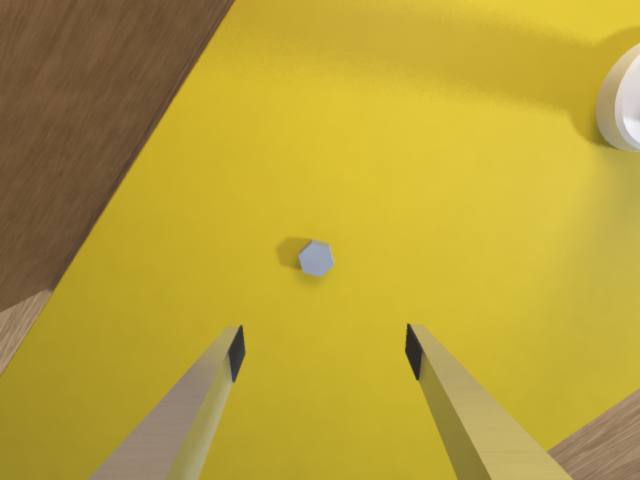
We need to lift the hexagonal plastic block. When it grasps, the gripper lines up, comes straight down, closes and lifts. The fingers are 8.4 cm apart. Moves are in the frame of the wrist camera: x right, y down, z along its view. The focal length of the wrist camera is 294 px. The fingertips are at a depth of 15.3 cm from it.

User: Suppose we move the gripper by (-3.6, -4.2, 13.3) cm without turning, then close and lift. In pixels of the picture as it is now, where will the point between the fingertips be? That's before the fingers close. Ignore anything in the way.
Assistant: (285, 249)

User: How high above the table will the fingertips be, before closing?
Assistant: 0.6 cm

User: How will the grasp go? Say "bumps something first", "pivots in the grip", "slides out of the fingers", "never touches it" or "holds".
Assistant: bumps something first

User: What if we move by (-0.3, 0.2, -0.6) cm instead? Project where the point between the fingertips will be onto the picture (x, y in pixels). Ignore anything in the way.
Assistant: (319, 347)

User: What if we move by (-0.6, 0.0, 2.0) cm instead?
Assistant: (314, 327)
